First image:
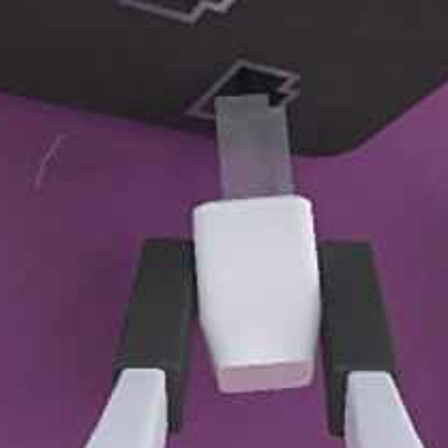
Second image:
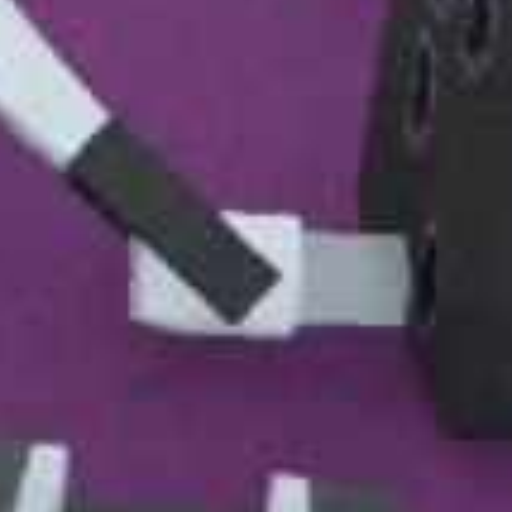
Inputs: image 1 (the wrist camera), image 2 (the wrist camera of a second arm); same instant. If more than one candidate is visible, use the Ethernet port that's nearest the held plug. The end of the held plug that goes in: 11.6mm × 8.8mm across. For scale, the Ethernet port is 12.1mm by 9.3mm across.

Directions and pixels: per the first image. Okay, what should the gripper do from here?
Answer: Turn the held plug 32 deg clockwise, as seen from its back end. Then guide it straight in.
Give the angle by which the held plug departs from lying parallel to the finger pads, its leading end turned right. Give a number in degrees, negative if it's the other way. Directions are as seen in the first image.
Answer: -6
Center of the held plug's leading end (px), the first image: (242, 117)
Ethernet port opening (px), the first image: (241, 95)
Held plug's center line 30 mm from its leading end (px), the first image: (261, 337)
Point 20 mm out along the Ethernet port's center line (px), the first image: (254, 234)
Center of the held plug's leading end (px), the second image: (400, 281)
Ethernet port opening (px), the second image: (425, 282)
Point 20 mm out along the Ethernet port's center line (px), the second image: (276, 276)
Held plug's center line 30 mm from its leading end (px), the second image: (174, 273)
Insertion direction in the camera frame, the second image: [0.99, 0.03, 0.13]
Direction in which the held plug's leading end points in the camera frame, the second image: [0.99, 0.02, 0.13]
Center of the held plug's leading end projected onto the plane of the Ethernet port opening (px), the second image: (425, 282)
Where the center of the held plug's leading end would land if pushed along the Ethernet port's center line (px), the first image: (240, 95)
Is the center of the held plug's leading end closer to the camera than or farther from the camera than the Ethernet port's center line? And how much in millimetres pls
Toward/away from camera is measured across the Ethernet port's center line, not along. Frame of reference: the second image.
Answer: Farther, 0.2 mm
